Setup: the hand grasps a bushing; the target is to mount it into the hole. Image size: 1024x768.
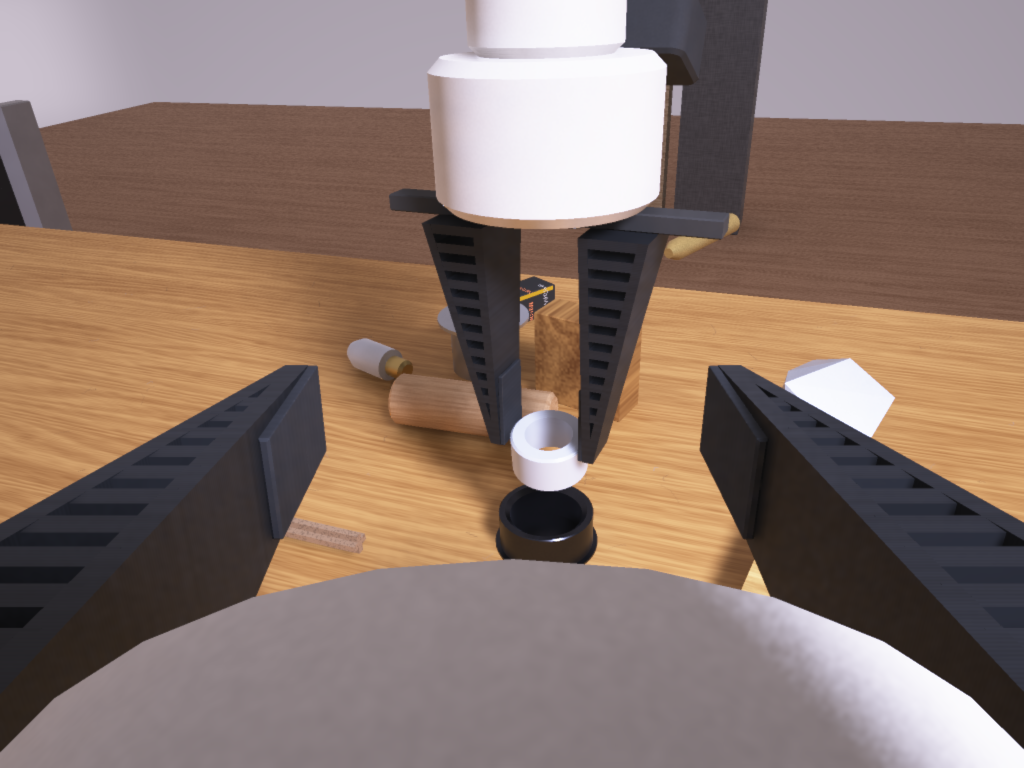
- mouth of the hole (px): (545, 509)
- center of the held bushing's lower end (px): (549, 463)
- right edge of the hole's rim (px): (582, 508)
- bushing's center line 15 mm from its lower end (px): (548, 435)
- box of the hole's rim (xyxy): [510, 487, 582, 532]
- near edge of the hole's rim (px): (546, 533)
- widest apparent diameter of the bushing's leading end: 75 px
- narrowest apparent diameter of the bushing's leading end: 53 px
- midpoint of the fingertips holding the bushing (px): (548, 442)
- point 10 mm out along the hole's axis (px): (545, 489)
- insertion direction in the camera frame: [0.03, 0.87, 0.49]
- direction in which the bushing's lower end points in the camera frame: [0.06, 0.77, 0.63]
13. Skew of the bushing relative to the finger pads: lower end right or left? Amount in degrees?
left, 3.1°
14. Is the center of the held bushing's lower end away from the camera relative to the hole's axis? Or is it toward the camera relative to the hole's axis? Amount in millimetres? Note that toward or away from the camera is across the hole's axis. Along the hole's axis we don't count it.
toward, 1 mm
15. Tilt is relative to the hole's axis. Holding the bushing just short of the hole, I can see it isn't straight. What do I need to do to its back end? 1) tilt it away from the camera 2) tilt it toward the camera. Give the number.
1
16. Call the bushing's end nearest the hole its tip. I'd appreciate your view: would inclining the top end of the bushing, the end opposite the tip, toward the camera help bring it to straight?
No
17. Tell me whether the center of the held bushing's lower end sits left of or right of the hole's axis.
right
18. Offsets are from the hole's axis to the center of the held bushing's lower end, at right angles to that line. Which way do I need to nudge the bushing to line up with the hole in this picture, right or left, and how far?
Left, 2 mm
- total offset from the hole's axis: 2 mm
